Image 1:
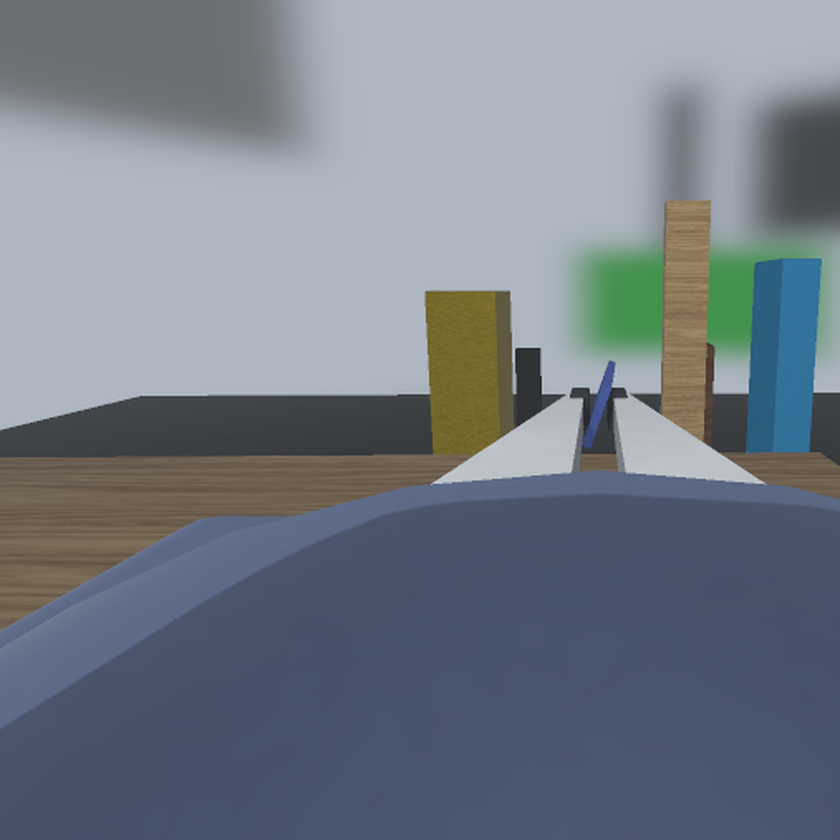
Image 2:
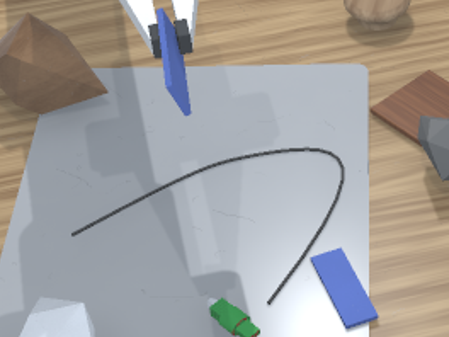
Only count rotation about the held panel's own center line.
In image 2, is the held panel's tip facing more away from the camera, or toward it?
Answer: toward
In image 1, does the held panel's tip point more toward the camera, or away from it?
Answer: away
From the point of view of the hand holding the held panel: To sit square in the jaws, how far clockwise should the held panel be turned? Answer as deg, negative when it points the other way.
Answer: -19
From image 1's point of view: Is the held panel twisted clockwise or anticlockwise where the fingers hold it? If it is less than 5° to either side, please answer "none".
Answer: clockwise
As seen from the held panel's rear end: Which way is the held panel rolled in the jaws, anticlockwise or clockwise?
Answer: clockwise
